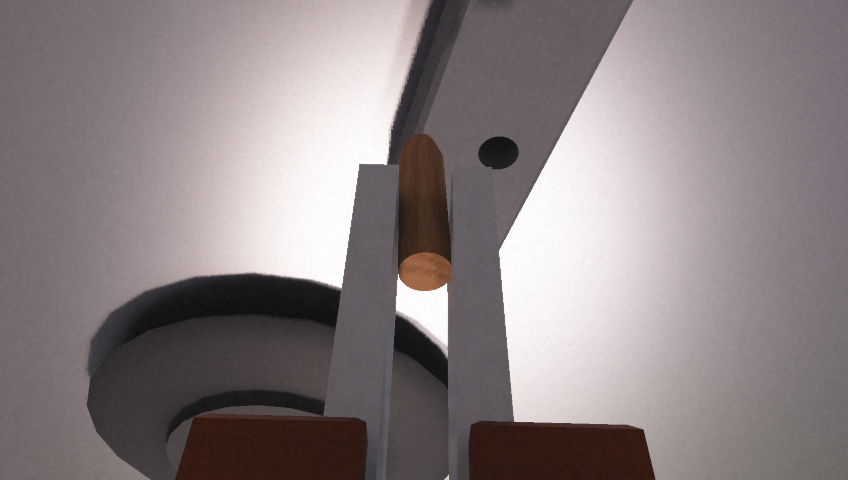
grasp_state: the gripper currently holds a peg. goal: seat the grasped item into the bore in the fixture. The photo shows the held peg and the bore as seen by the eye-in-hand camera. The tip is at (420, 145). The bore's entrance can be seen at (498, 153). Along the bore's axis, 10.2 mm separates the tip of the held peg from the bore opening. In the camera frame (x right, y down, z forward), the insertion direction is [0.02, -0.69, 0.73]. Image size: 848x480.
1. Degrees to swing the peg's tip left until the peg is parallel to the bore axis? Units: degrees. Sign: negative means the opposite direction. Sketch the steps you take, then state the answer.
Tip at (420, 145)
20 mm back along its center line: (423, 225)
If it were straight, that would be at (417, 227)
The difference has a component of 6.4 px right
At about 7.03 px/mm, that's 6.4 / 7.03 = 0.9 mm
Its tail end leans asin(0.9 / 20) = 3° that way, so its tip points left
Final answer: -3
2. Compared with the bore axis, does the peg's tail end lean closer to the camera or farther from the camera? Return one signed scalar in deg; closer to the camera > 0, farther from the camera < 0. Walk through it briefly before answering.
If it were straight, the peg would be seen about 35° from end-on
It's seen about 34° from end-on
Its tail end leans 35 - 34 = 1° closer to the camera, so its tip points farther from the camera
Final answer: 1
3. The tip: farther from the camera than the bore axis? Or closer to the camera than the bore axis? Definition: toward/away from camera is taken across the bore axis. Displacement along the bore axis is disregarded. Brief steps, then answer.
Tip at (420, 145), bore at (498, 153)
Gap along the axis ≈ 10.2 mm
Pushed straight in, it lands at (421, 112)
Its miss has a component of 45.0 px closer to the camera
Scale that way ≈ 4.66 px/mm
Offset = 45.0 / 4.66 = 9.7 mm
Final answer: closer
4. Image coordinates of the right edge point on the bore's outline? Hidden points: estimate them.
(518, 152)
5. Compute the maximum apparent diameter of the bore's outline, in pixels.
41
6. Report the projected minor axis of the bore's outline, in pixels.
33
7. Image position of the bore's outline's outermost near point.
(498, 136)
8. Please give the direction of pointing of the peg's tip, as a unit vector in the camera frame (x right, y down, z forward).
[-0.03, -0.67, 0.74]
